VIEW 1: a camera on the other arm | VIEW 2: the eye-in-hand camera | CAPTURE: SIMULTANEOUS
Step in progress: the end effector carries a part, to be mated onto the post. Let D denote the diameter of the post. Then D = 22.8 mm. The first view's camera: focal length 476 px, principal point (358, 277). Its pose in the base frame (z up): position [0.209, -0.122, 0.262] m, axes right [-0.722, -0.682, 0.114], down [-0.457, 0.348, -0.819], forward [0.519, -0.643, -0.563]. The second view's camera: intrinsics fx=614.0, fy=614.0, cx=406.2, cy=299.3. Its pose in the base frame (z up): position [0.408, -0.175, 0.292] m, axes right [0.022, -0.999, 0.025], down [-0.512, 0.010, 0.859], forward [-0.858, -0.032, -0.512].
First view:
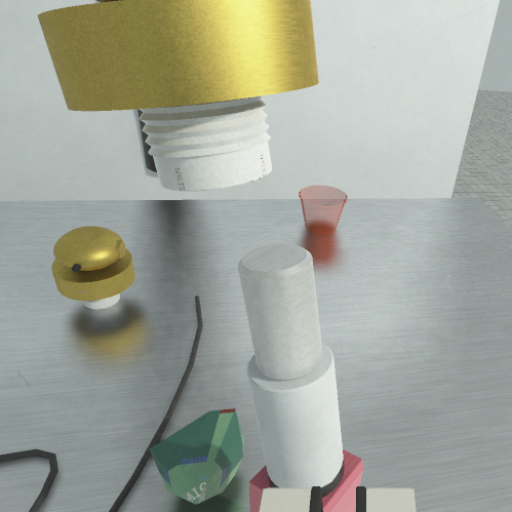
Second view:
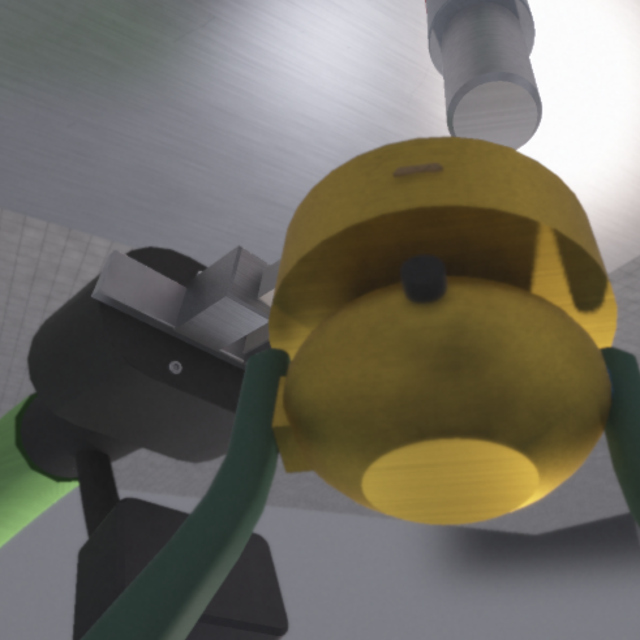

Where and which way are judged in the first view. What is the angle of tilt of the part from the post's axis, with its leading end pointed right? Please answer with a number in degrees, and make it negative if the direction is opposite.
0.8

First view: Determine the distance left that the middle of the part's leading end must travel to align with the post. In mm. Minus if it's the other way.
-11.6

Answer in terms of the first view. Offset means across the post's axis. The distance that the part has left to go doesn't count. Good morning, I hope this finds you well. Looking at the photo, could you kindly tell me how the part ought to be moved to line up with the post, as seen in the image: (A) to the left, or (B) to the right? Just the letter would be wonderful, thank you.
B

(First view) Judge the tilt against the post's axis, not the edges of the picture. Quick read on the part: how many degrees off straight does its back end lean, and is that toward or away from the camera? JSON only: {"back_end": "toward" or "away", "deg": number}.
{"back_end": "away", "deg": 2.2}

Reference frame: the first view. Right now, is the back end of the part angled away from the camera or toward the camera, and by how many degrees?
Away from the camera, 2.2 degrees

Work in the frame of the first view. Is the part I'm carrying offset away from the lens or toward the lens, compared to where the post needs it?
It's offset toward the lens.

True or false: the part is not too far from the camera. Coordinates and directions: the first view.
True
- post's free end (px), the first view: (274, 256)
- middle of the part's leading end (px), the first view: (217, 176)
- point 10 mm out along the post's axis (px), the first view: (270, 226)
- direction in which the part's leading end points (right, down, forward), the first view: [0.08, 0.89, 0.44]
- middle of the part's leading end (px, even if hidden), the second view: (433, 206)
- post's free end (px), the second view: (494, 120)
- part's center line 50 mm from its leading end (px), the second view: (445, 409)
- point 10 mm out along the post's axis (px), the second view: (499, 144)
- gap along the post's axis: 29.5 mm
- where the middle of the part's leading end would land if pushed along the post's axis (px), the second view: (430, 128)
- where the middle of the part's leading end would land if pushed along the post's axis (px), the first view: (237, 277)

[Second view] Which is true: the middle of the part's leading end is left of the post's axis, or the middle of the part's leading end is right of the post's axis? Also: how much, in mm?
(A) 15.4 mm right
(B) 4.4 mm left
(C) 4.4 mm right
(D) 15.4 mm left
D

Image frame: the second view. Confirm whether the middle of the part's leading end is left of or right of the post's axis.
left
